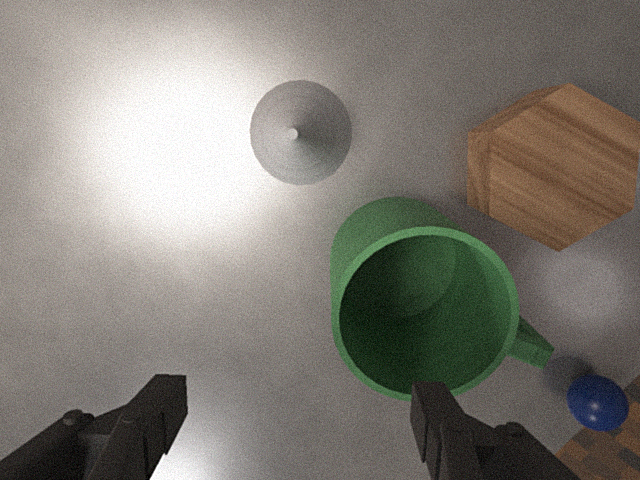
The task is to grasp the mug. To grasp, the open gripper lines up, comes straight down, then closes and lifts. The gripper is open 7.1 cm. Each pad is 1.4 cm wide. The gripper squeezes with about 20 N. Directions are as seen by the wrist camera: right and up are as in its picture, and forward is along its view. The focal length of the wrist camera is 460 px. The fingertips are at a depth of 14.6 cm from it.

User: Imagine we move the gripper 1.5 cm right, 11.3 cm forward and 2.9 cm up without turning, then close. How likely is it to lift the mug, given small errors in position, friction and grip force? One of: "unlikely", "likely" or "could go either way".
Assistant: likely
